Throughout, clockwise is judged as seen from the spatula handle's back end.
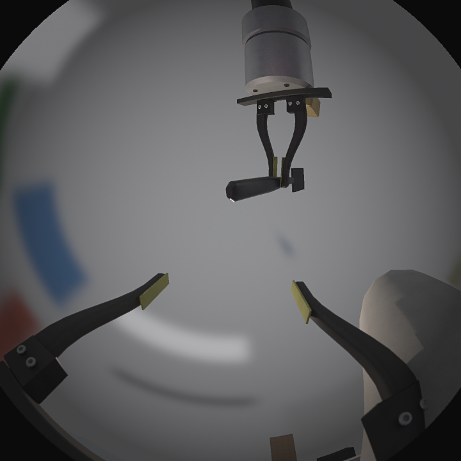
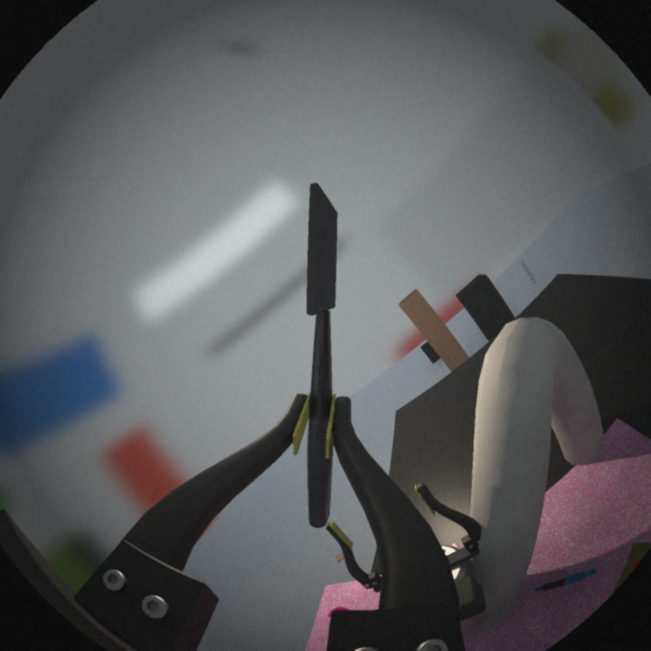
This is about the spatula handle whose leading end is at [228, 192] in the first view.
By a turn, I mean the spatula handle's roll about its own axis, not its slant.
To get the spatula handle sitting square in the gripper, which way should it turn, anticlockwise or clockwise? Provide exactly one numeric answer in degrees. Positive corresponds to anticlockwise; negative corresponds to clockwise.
8.4
